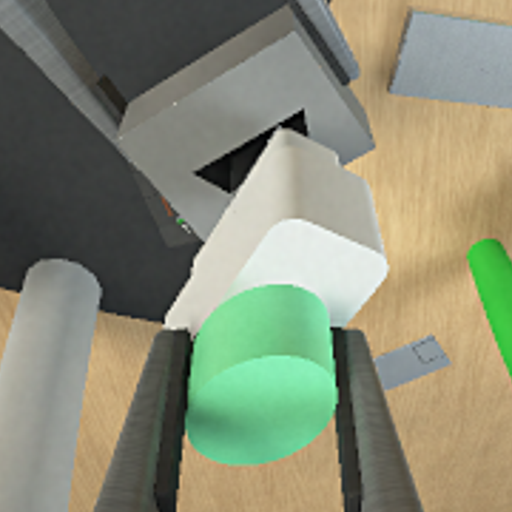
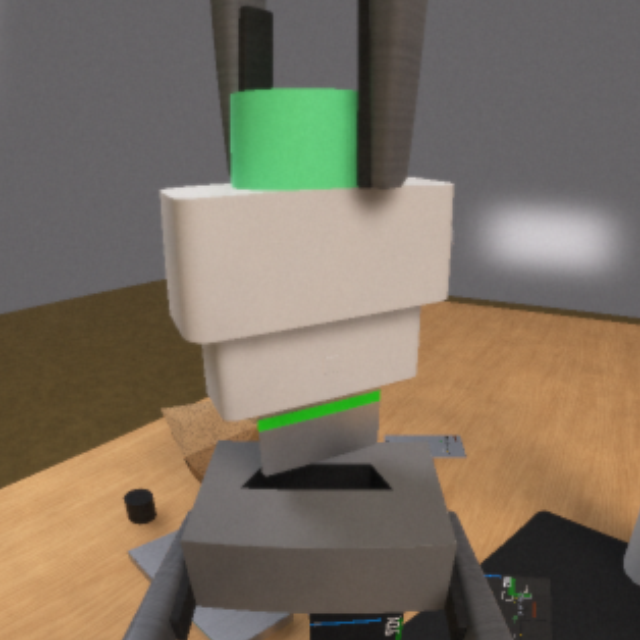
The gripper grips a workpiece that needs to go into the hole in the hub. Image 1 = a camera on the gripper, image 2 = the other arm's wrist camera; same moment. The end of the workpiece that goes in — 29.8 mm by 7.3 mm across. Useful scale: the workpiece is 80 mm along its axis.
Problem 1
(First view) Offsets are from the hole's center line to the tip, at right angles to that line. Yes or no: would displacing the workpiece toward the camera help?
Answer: Yes
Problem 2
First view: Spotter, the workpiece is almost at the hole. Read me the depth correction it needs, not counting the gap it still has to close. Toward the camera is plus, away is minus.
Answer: +1.8 mm
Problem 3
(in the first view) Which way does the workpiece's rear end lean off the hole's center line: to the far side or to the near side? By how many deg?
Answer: Near side, 1 degree
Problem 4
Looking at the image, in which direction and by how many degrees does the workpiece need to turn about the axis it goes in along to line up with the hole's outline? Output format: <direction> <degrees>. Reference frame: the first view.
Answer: clockwise 27
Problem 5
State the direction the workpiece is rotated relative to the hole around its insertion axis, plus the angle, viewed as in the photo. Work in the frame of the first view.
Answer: counterclockwise, 27°
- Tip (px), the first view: [263, 173]
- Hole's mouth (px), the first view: [258, 156]
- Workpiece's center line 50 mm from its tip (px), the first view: [260, 301]
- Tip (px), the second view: [316, 452]
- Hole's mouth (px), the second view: [317, 476]
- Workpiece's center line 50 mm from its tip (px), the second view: [312, 244]
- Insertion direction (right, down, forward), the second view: [0.00, 0.96, 0.28]
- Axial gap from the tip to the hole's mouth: 5.5 mm
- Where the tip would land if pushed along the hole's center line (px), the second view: [316, 471]
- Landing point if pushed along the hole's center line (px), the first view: [263, 162]
